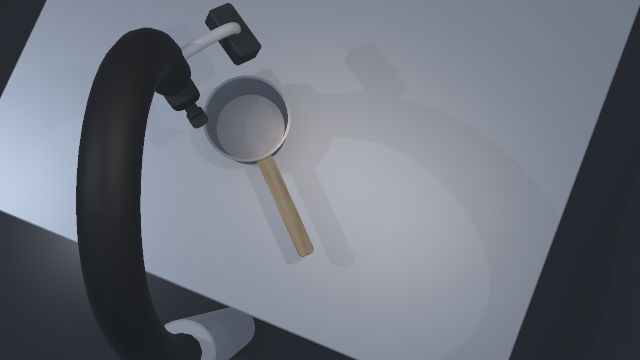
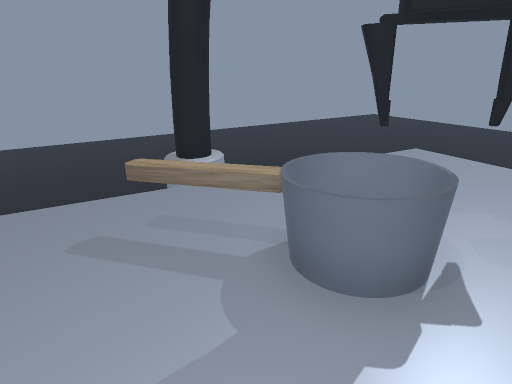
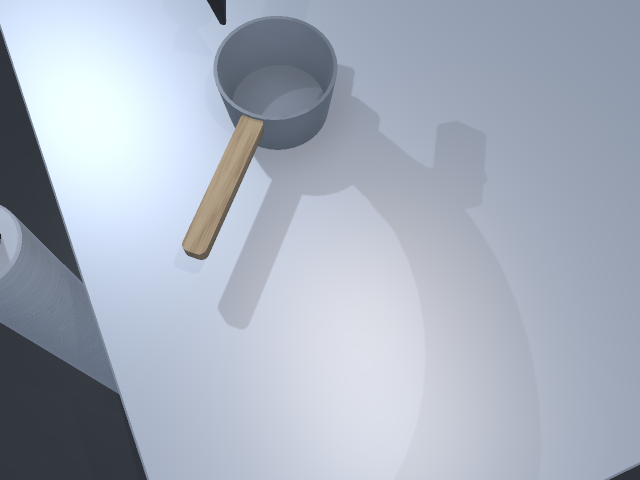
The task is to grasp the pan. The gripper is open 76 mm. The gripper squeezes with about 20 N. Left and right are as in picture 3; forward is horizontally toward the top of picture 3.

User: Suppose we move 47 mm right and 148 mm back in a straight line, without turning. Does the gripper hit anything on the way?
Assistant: No.
